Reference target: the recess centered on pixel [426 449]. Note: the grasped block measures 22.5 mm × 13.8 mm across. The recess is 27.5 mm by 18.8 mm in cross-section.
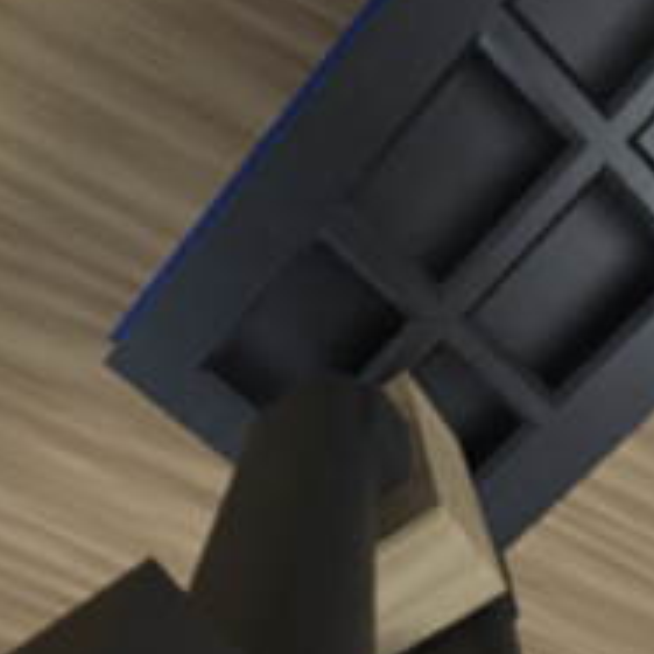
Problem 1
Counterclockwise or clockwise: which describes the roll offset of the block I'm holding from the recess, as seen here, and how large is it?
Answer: Clockwise, 13°.
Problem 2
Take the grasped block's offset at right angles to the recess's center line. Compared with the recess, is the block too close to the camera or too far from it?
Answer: Too close
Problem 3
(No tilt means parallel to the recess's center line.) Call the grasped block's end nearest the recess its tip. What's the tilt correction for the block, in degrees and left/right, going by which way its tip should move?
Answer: 4° right
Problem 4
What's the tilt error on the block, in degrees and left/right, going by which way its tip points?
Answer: 4° left
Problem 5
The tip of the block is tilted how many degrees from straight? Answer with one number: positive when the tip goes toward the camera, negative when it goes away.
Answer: +4°
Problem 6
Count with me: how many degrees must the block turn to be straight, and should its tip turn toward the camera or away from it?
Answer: 4 degrees, away from the camera.
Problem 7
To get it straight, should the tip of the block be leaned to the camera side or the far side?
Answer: Lean it 4° to the far side.
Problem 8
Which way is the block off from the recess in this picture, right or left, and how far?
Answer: Left, 8.9 mm
